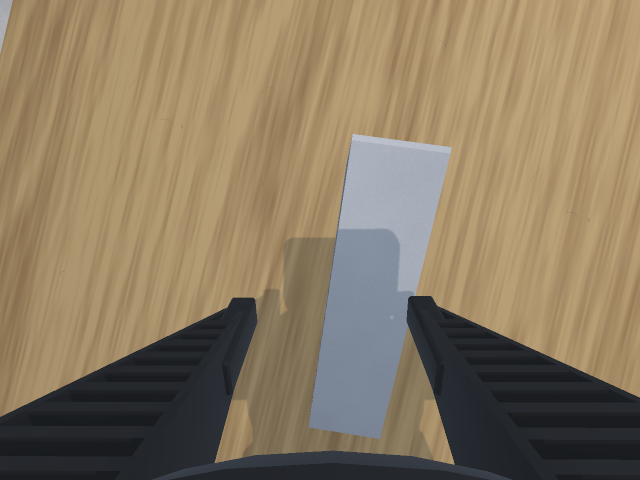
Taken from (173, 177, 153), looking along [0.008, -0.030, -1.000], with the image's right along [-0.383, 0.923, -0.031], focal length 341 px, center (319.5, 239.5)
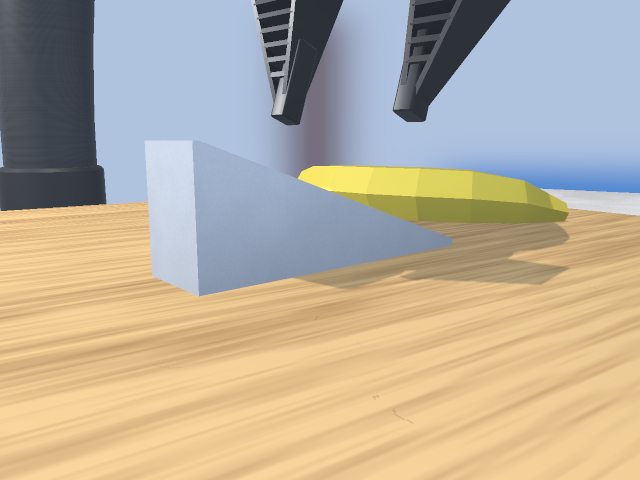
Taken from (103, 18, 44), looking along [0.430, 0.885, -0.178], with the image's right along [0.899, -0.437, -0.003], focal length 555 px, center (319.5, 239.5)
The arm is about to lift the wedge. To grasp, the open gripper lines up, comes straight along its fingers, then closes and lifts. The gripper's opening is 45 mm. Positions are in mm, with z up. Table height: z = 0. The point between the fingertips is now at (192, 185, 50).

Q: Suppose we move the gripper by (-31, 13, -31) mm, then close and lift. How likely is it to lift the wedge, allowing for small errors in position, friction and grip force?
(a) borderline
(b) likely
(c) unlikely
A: a

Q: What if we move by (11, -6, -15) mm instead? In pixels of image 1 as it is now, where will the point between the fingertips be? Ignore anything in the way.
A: (302, 324)

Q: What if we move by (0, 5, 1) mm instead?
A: (346, 316)

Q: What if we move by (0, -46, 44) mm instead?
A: (88, 257)

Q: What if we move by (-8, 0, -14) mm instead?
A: (342, 279)

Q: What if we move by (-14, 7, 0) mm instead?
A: (372, 276)

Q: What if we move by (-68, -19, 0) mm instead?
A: (359, 76)

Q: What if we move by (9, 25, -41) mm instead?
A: (378, 334)
